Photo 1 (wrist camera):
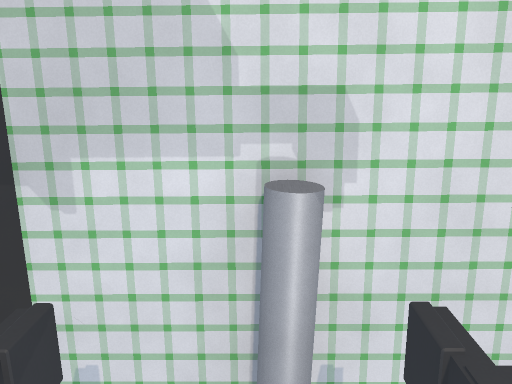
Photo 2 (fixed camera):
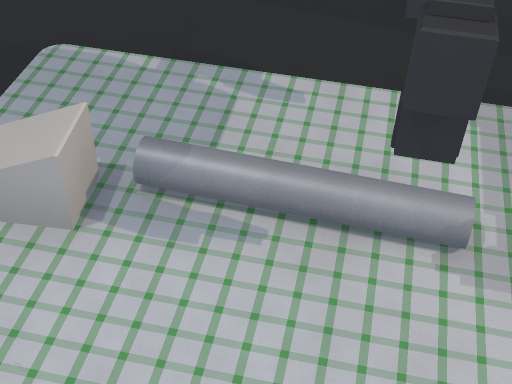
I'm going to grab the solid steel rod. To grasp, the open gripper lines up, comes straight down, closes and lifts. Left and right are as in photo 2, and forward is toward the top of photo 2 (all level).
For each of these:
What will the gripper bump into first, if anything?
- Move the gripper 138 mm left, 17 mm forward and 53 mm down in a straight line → Nothing
